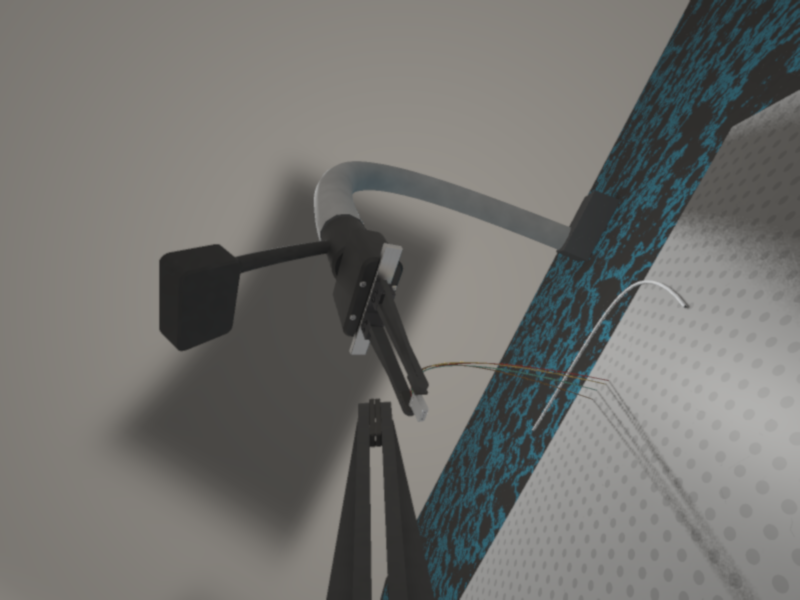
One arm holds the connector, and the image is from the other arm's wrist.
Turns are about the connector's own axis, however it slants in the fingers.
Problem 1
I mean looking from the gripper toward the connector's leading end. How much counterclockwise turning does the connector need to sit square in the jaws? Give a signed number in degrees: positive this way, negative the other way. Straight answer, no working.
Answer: 7.0
